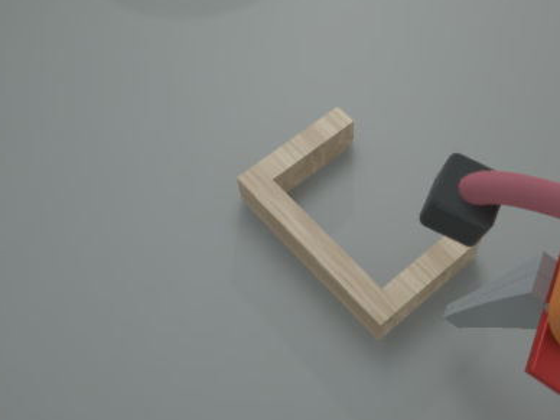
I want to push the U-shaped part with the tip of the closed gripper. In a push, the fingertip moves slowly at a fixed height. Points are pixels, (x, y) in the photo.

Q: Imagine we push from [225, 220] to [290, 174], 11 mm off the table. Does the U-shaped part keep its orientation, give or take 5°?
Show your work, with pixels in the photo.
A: In the photo, it goes mostly right.
The center of mass is at [341, 229].
The push's line passes above the center of mass.
Pushing right, above the center of mass, turns it clockwise.
Answer: No
